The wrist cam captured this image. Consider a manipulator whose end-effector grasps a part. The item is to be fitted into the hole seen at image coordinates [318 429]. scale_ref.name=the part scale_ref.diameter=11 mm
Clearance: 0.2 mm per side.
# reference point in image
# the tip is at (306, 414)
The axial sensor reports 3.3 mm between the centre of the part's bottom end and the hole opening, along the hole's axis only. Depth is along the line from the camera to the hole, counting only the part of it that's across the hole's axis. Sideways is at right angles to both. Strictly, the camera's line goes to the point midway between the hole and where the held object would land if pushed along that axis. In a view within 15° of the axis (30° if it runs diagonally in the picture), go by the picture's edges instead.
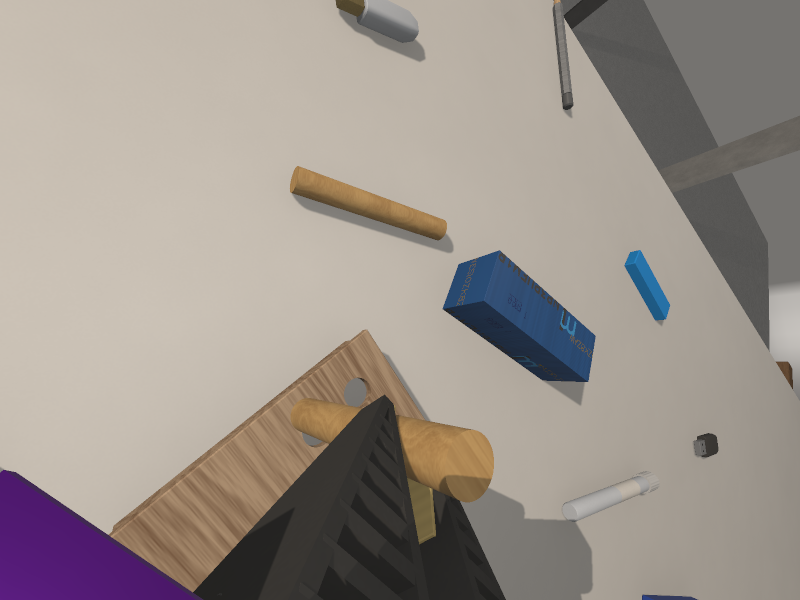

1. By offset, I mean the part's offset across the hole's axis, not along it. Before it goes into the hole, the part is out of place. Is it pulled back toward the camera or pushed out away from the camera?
Pulled back
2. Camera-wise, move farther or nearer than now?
Farther
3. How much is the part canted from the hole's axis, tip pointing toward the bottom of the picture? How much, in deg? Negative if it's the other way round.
0
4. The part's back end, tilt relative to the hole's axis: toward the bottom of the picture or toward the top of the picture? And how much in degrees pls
0 deg
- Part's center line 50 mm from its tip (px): (384, 438)
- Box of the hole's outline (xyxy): [302, 412, 333, 447]
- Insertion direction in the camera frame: [-0.56, 0.15, 0.82]
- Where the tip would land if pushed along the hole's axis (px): (303, 413)
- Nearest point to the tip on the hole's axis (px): (321, 431)
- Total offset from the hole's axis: 8 mm
